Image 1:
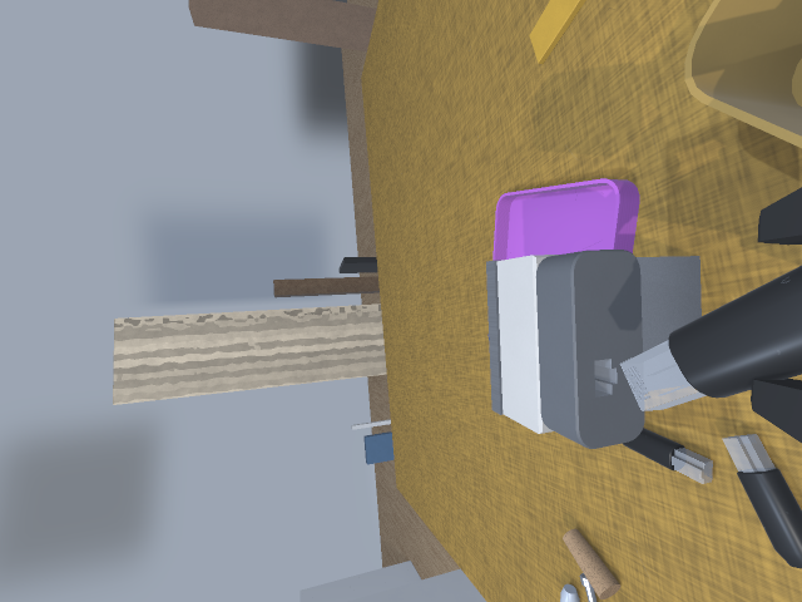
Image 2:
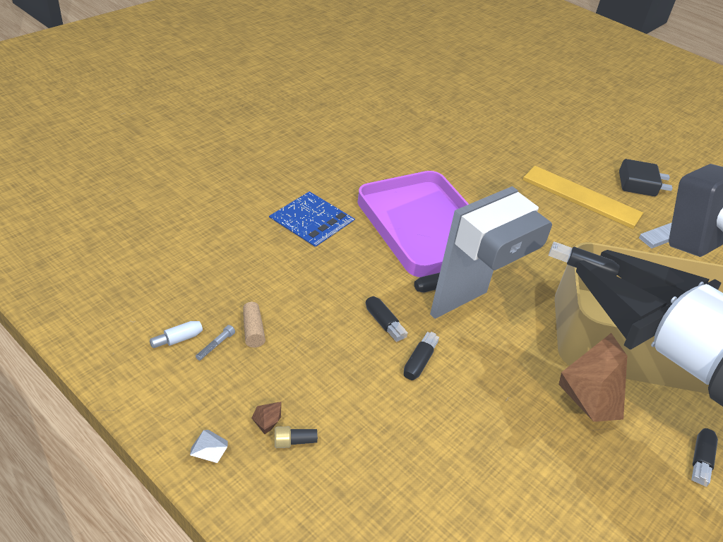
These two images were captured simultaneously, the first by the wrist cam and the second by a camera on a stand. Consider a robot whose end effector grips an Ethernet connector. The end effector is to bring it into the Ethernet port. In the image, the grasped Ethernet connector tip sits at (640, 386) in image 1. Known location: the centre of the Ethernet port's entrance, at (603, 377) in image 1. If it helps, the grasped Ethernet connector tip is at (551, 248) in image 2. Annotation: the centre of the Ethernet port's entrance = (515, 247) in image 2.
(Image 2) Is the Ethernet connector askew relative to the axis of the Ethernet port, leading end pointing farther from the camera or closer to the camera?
closer

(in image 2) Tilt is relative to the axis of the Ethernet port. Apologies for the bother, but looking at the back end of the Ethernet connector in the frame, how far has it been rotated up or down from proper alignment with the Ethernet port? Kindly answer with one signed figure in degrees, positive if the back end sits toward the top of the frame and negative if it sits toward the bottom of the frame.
+19°

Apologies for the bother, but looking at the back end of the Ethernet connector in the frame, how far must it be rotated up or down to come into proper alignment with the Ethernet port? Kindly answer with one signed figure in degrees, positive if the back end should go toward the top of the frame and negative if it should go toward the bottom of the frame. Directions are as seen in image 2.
-19°

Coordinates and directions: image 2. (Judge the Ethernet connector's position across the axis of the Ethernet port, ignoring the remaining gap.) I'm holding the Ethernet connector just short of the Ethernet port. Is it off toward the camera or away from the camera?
It's off toward the camera.

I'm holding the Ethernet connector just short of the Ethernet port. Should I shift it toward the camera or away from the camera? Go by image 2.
I should shift it away from the camera.

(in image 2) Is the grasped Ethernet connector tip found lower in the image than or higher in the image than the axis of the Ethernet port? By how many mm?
higher, 16.0 mm
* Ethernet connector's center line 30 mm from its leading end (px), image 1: (777, 331)
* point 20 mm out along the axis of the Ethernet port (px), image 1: (663, 393)
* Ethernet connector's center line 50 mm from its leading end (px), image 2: (614, 271)
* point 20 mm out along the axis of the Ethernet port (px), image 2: (534, 261)
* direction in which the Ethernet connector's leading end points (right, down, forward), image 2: [-0.92, -0.35, 0.18]
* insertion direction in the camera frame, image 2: [-0.59, -0.59, 0.55]
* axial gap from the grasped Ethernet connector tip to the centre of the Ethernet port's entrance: 27.0 mm
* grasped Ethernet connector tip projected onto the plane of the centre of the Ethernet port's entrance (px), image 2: (525, 229)
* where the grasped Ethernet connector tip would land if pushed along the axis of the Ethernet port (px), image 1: (560, 366)
